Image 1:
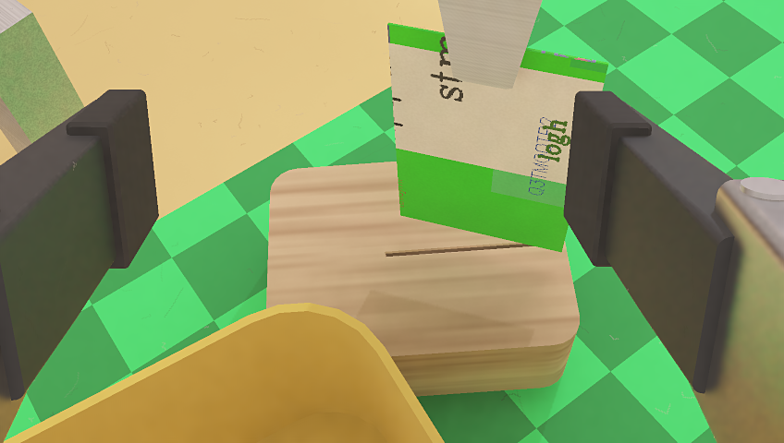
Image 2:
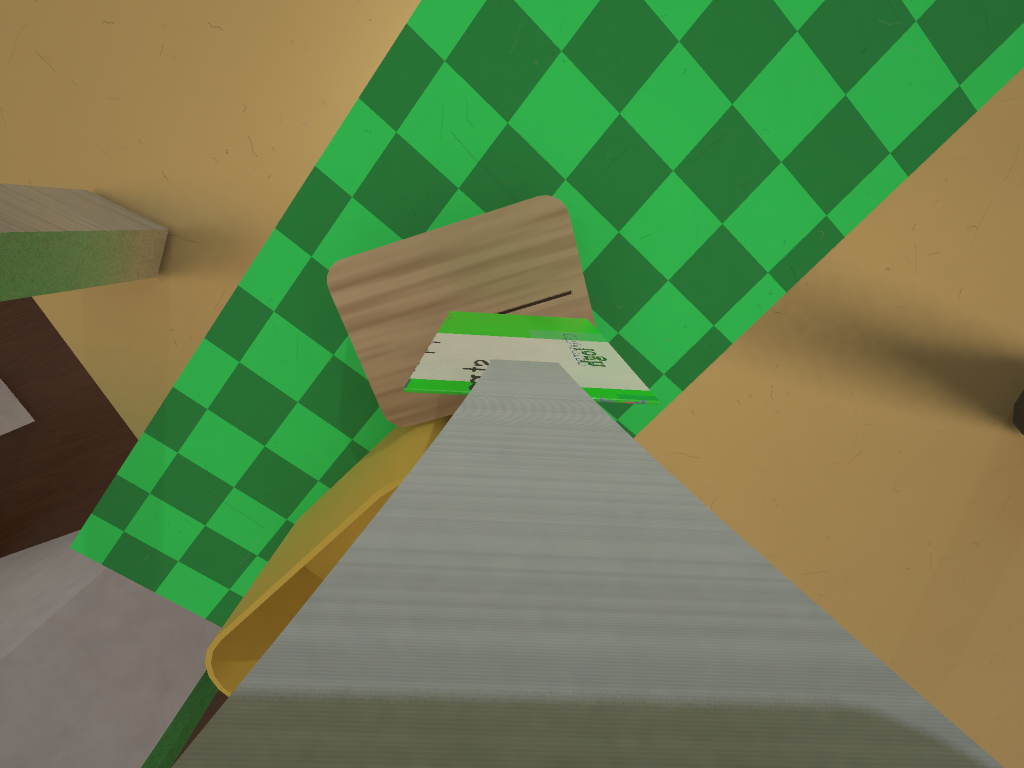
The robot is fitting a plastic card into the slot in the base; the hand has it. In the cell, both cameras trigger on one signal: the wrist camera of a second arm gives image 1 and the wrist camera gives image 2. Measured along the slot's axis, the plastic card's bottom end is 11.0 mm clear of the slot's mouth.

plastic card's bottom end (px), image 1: [479, 232]
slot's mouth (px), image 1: [465, 248]
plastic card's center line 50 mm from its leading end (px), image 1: [487, 137]
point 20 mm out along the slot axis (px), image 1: [467, 216]
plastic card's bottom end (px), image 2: [519, 315]
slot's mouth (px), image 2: [508, 311]
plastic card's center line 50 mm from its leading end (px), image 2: [525, 350]
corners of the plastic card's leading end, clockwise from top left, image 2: [454, 311], [583, 318], [583, 320], [453, 313]
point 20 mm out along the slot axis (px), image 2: [508, 321]
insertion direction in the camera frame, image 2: [-0.02, -0.34, 0.94]
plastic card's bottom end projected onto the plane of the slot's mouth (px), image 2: [518, 310]
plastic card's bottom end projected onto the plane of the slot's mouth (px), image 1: [478, 250]
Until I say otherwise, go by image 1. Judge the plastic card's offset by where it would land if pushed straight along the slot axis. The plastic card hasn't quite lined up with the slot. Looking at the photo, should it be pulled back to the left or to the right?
It should be pulled back to the left.
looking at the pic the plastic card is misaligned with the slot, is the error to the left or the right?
to the right
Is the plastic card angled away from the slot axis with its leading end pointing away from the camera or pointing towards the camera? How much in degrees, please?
0°
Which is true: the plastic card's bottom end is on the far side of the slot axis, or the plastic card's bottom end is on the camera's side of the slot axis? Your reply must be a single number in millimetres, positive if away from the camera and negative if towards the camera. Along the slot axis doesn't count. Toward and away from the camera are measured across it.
-0.2
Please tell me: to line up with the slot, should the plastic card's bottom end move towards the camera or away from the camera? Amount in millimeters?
away, 0.2 mm
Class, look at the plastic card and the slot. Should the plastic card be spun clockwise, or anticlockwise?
anticlockwise
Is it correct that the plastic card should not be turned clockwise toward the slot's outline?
Yes
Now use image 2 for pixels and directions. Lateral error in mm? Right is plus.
4.3 mm
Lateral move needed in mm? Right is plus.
-4.3 mm
